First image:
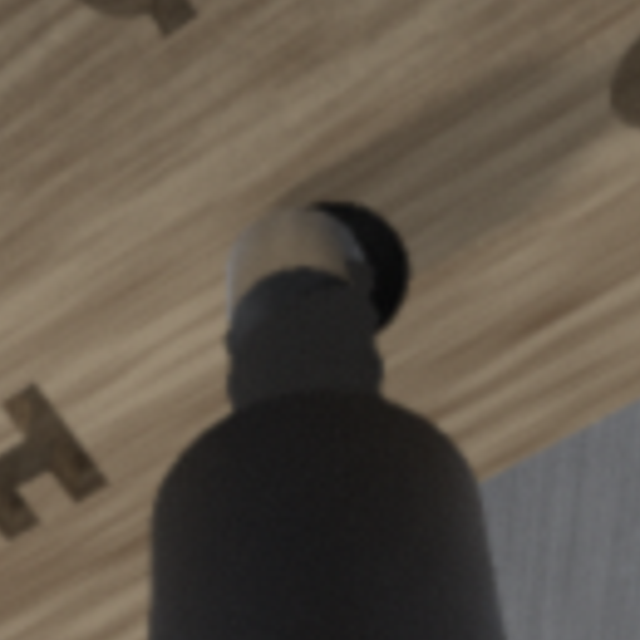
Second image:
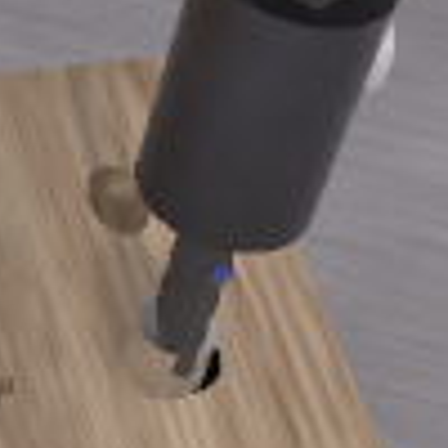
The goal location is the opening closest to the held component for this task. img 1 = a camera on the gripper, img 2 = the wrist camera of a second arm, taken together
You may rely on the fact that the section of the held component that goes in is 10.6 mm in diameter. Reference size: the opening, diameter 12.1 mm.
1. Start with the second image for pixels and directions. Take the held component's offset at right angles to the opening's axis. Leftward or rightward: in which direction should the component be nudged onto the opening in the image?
Rightward

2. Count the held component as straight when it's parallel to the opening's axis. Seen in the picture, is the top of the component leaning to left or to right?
right

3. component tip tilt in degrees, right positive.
-8

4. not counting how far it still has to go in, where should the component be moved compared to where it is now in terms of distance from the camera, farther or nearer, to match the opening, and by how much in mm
farther, 3 mm
